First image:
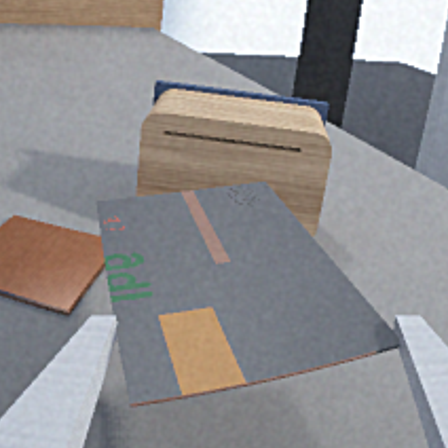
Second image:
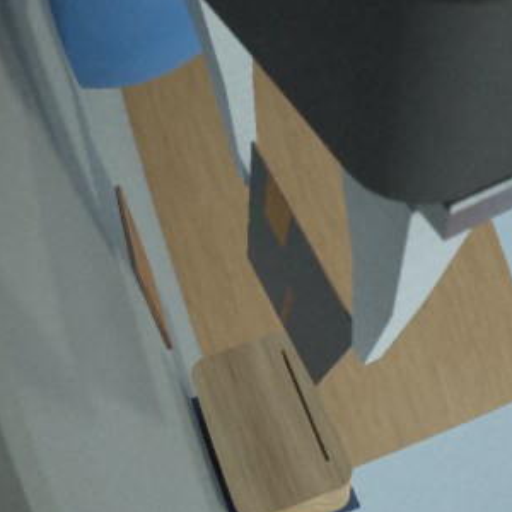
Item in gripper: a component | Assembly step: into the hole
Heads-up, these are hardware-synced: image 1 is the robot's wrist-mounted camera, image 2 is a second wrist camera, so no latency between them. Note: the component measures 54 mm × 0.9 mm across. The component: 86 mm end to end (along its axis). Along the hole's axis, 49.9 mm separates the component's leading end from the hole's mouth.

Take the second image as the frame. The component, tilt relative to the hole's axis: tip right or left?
Left
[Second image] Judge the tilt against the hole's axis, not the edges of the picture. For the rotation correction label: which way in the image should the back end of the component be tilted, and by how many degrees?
Left, 5.6°
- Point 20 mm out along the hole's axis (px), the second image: (302, 384)
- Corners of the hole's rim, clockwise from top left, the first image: (165, 130), (299, 148), (299, 152), (164, 134)
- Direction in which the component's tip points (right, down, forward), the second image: [-0.13, 0.27, 0.95]
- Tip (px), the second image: (281, 320)
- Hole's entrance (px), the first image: (232, 141)
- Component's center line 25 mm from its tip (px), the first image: (200, 229)
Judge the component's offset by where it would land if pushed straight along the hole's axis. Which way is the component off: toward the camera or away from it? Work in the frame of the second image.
Away from the camera, 13 mm.
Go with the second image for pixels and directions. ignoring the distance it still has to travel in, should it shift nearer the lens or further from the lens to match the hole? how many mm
nearer the lens, 13 mm
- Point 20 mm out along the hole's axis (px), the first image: (230, 159)
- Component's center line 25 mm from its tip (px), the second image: (285, 302)
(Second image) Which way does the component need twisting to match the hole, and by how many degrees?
Clockwise, 7.8°
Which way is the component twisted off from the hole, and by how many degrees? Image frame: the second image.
Counterclockwise, 7.8°
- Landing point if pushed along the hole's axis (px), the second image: (289, 378)
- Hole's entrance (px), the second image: (304, 403)
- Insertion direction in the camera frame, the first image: [0.00, -0.29, 0.96]
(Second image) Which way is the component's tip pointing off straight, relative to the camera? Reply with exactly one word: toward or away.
away
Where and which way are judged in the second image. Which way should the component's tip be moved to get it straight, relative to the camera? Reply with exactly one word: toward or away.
toward
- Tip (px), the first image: (182, 192)
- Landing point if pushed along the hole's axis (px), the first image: (198, 141)
